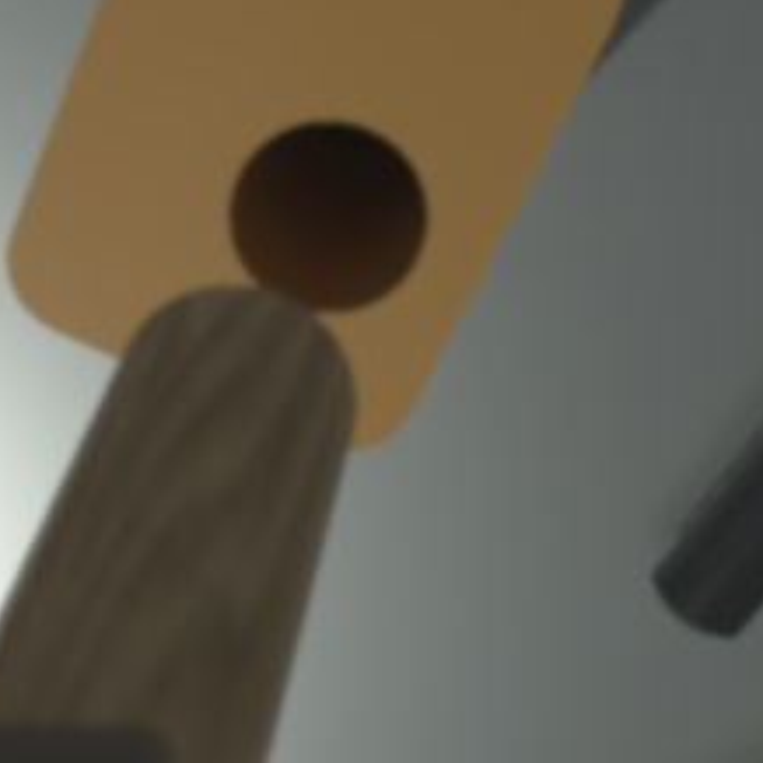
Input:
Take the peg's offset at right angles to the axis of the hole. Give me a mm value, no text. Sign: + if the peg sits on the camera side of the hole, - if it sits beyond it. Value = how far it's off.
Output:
2
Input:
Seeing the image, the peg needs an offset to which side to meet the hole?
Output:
The right
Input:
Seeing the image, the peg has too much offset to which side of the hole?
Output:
The left
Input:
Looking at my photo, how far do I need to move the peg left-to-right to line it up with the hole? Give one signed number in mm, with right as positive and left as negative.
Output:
+2 mm
